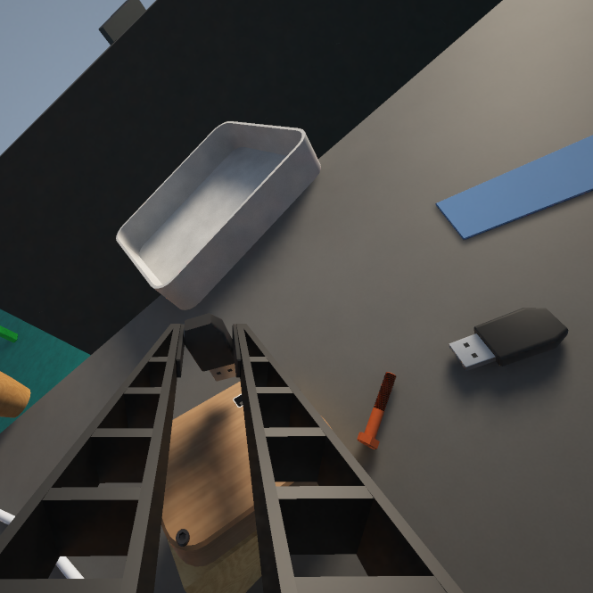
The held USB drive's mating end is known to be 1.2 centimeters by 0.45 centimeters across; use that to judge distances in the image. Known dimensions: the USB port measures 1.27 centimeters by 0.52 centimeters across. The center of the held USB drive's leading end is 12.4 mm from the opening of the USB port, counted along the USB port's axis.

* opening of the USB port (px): (247, 396)
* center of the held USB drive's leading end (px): (228, 374)
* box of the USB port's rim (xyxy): [233, 386, 261, 407]
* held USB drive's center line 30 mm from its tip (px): (204, 334)
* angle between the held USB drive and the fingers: 76°
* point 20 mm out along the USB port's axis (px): (241, 368)
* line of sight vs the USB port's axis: 36°
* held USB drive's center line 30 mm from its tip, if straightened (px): (216, 327)
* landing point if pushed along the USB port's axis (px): (232, 391)

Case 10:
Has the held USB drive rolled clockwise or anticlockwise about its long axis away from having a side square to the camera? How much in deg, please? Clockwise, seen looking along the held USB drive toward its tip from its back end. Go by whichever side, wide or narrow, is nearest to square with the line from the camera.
clockwise, 21°

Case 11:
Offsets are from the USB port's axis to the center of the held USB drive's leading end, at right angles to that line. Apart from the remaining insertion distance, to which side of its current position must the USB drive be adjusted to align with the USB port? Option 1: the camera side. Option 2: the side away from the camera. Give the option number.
1

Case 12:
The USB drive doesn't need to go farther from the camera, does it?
No, it doesn't.

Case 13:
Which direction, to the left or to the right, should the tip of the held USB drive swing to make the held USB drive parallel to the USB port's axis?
left

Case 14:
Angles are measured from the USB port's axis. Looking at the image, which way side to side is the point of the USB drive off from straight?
Right

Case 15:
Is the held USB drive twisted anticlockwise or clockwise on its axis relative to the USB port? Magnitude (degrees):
clockwise, 26°

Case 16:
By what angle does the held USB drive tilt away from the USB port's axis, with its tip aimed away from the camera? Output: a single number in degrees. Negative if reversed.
4

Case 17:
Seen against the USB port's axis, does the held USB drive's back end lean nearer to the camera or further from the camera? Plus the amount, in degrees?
nearer, 4°
